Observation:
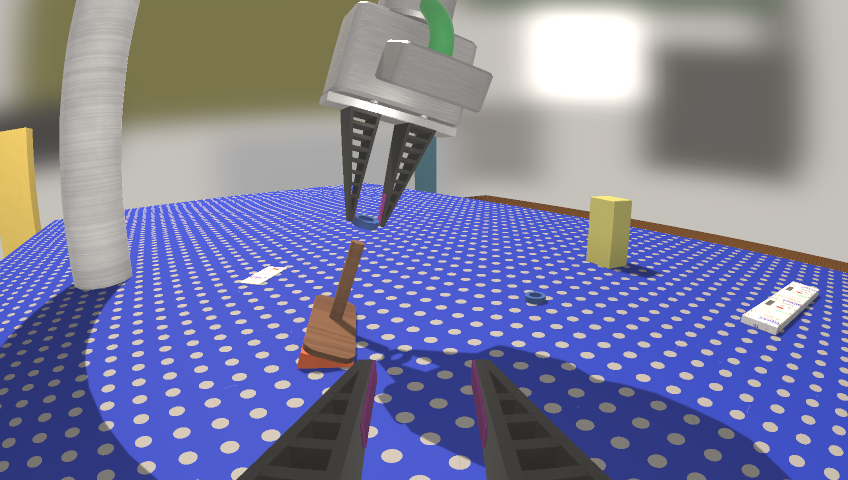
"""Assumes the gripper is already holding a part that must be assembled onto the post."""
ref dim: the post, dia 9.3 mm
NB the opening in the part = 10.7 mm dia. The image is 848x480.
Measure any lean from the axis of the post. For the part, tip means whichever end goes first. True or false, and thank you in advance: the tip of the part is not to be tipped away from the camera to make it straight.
True
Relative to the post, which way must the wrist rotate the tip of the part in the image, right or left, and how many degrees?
Left, 3 degrees
